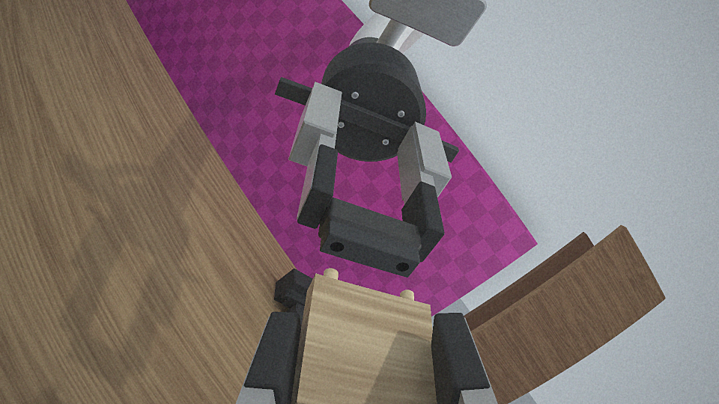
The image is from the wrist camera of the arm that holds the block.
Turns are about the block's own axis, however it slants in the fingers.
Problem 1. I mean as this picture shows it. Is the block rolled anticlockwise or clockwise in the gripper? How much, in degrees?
22° clockwise
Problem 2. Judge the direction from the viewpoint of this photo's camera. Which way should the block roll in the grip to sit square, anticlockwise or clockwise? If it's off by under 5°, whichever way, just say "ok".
anticlockwise
